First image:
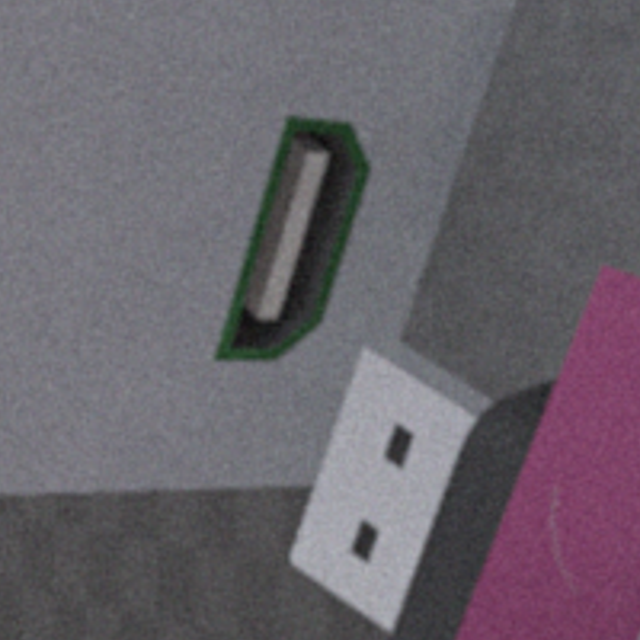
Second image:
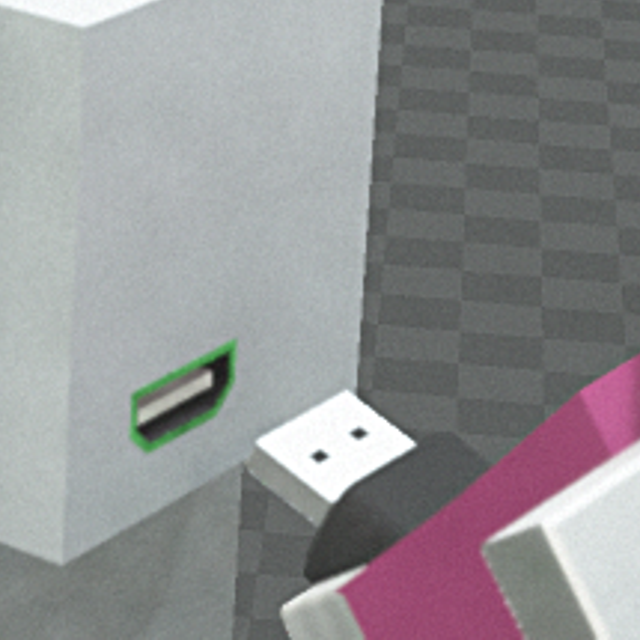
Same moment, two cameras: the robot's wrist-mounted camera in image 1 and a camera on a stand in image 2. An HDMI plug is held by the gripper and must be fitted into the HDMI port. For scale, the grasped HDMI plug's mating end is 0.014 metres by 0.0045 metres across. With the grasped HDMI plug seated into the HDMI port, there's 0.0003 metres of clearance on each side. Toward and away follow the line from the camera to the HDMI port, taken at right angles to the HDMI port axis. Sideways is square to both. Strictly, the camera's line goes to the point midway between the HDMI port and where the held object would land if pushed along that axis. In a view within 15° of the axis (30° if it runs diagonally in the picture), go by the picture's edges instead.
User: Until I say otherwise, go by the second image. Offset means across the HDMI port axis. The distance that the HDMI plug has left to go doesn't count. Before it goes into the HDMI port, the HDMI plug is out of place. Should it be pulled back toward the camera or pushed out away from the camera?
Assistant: Pushed out
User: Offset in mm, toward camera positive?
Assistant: 5.8 mm
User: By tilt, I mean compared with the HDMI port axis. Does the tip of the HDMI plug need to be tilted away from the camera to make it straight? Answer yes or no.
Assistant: yes
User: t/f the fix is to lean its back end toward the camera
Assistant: true
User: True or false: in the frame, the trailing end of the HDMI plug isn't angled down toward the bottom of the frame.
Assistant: False
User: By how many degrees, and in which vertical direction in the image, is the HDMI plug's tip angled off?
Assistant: 18.6° up
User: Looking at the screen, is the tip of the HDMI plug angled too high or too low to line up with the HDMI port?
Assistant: Too high
